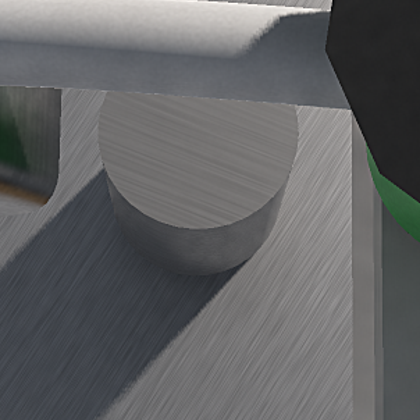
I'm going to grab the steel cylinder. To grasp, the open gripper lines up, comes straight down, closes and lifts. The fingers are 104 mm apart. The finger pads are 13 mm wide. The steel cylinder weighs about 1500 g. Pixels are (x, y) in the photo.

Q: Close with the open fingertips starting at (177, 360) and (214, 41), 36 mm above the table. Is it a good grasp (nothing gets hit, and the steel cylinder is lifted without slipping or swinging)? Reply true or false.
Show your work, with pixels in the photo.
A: Way in: clear.
The fingers overlap it by 34 mm from their tips.
Width at the pads: 57 mm
Once gripped, the pads press on it head-on.
Weight: about 1500 g
Center of mass: (197, 164), 1 mm horizontally from the middle of where it's gripped
The pads can hold that.
Answer: true
